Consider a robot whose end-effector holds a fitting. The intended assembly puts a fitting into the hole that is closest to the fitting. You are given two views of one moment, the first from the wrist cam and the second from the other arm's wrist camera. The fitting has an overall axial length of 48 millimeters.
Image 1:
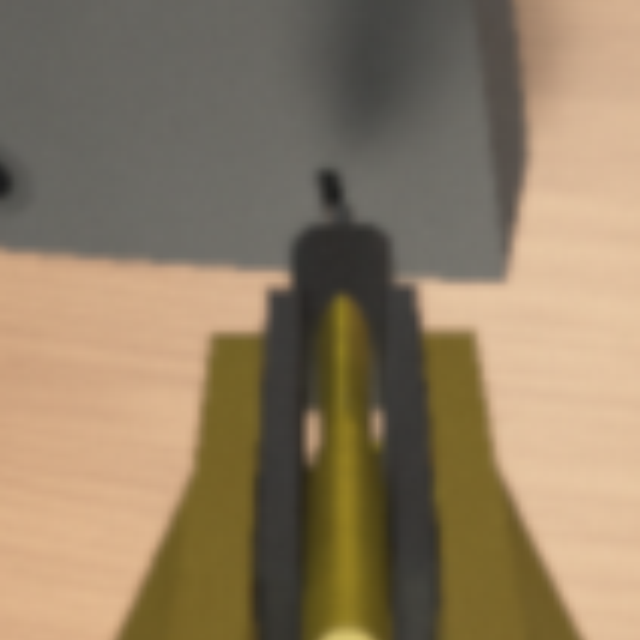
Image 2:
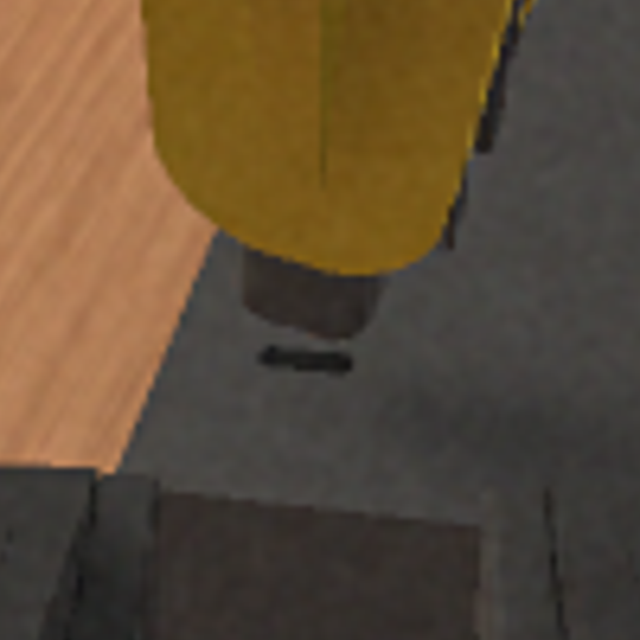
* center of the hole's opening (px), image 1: (332, 197)
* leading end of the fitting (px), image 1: (341, 235)
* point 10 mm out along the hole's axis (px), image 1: (305, 288)
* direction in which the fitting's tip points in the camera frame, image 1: [0.01, -0.38, 0.92]
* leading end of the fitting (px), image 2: (307, 322)
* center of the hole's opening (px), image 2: (306, 360)
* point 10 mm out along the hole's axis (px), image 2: (294, 243)
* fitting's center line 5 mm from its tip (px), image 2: (311, 279)
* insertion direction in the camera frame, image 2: [0.06, 0.77, 0.63]
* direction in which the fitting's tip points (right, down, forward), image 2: [-0.08, 0.57, 0.82]
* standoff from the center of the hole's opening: 5.1 mm
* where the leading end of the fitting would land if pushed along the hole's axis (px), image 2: (312, 381)
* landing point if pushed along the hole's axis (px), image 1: (354, 189)
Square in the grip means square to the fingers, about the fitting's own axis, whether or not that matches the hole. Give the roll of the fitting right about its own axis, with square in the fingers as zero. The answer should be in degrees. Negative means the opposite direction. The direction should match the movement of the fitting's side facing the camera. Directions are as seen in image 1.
0
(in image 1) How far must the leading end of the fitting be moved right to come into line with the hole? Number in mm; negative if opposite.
-1.5
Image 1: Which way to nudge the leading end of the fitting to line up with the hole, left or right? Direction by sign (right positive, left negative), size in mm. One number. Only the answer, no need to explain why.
-1.5
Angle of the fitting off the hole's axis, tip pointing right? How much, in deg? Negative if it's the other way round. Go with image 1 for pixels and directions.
-9
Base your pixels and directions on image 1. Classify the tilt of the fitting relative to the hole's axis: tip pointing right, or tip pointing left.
left
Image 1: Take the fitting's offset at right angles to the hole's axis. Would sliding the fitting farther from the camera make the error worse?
No
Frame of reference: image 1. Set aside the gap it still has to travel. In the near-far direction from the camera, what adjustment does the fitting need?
Move it farther from the camera.
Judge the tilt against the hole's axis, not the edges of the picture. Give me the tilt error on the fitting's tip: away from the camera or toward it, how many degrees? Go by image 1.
Away from the camera, 15°
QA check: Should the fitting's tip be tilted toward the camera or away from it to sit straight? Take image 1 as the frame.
The tip should be tilted 15° toward the camera.
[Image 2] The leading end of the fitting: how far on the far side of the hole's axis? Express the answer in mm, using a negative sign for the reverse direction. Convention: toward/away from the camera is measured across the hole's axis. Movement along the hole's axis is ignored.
-2.2
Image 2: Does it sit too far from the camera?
No.
